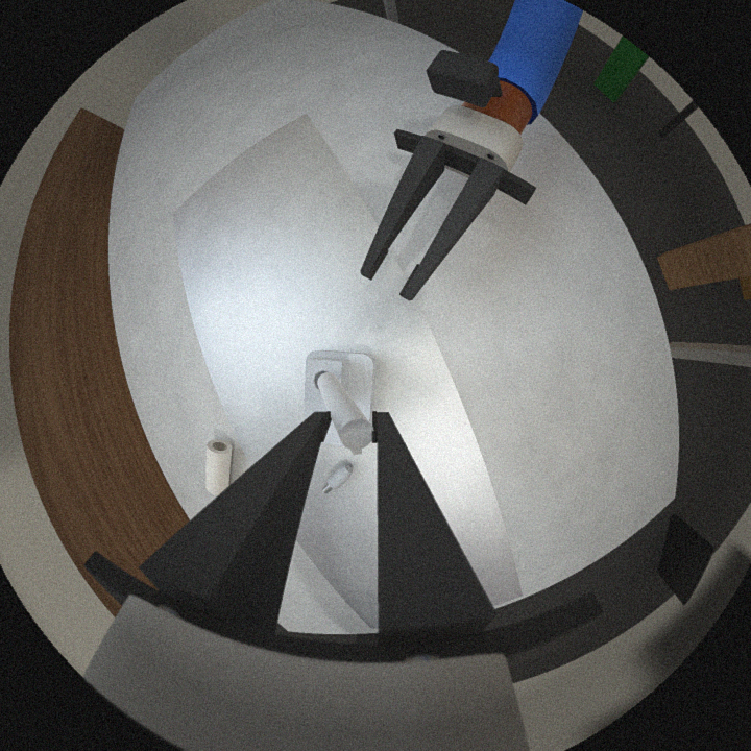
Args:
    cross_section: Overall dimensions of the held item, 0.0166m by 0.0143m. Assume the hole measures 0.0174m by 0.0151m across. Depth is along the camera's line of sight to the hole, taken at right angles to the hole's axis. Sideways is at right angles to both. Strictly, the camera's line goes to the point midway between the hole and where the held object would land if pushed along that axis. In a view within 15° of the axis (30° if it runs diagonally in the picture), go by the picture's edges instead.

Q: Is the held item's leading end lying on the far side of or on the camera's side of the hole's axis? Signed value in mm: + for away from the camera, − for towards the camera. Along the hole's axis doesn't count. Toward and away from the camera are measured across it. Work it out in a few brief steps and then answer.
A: Tip at (327, 382), hole at (323, 381)
Gap along the axis ≈ 11.2 mm
Pushed straight in, it lands at (332, 380)
Its miss has a component of 9.0 px towards the camera
Scale that way ≈ 1.24 px/mm
Offset = 9.0 / 1.24 = 7.3 mm
Answer: -7.3

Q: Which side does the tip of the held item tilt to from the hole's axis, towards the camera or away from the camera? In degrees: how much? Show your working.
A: Tip at (327, 382)
50 mm back along its center line: (341, 407)
If it were straight, that would be at (295, 395)
The difference has a component of 33.2 px towards the camera
At about 1.73 px/mm, that's 33.2 / 1.73 = 19.2 mm
Its rear end leans asin(19.2 / 50) = 23° that way, so its tip points away from the camera
Answer: Away, 23 deg

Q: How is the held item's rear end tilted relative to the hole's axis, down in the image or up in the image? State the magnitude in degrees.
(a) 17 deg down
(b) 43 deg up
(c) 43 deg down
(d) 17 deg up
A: a

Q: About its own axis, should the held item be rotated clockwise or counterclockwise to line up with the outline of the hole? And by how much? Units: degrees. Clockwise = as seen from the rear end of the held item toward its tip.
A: Clockwise, 3 deg
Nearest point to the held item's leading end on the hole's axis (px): (318, 383)
